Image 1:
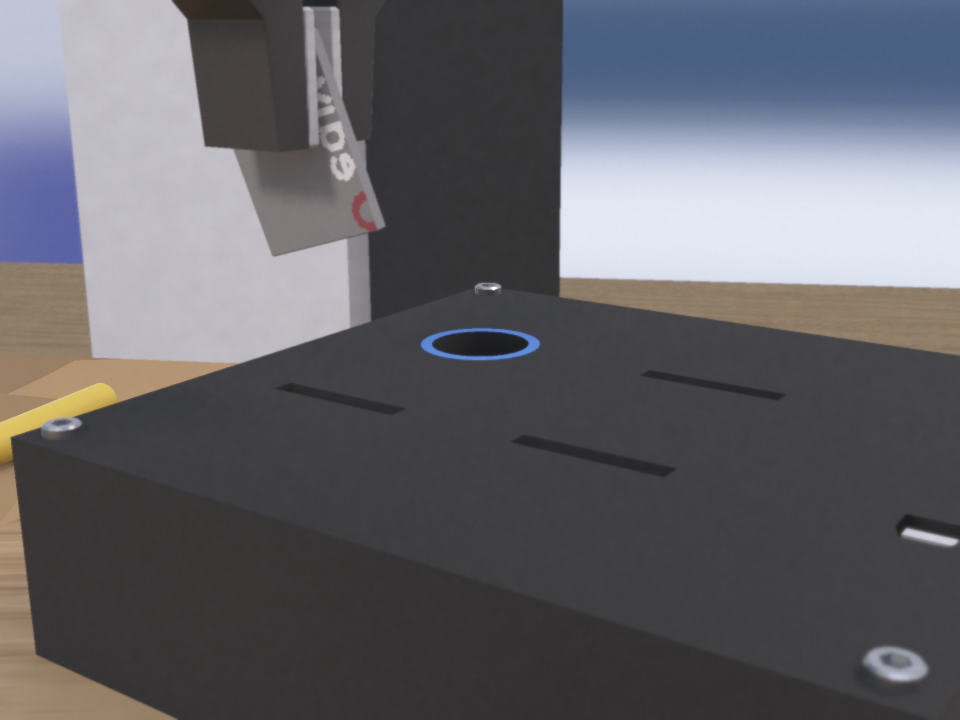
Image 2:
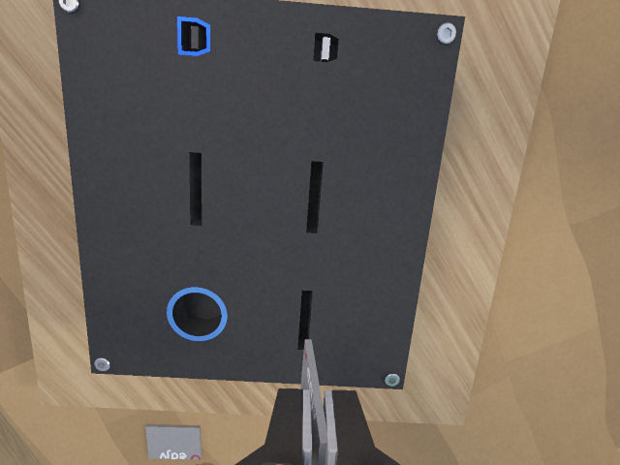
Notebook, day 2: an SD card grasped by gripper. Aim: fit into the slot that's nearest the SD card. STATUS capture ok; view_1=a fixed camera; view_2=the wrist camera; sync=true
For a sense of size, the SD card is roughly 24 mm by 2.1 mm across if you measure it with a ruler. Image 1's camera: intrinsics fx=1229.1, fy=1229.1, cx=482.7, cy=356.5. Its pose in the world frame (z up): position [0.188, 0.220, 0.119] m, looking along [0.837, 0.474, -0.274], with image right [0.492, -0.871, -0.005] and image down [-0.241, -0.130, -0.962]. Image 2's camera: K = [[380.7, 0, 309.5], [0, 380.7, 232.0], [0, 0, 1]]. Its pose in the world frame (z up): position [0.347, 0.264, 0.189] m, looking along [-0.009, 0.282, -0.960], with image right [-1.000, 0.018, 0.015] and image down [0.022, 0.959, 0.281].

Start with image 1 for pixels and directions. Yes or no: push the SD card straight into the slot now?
No. Swing the SD card's back end 17.1 degrees to the right and 5.0 degrees toward the viewer, pivoting on its leading end. Shift the SD card 0.8 mm to the right. Then push it straight in.
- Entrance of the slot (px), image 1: (338, 398)
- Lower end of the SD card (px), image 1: (327, 242)
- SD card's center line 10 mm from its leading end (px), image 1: (306, 184)
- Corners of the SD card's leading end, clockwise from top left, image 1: (272, 257), (280, 253), (385, 227), (378, 230)
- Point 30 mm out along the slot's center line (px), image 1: (331, 222)
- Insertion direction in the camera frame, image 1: [0.01, 0.96, 0.27]
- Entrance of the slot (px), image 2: (304, 320)
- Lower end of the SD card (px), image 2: (305, 364)
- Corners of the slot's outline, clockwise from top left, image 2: (301, 290), (312, 290), (307, 350), (297, 349)
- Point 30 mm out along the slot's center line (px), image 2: (305, 368)
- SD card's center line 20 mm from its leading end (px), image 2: (314, 423)
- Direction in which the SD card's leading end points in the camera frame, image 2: [-0.13, -0.54, 0.83]
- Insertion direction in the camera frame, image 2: [-0.01, -0.28, 0.96]
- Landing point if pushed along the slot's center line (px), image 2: (305, 323)
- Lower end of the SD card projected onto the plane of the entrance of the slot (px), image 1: (333, 397)
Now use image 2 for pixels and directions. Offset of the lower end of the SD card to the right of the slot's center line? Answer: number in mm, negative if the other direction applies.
0.2
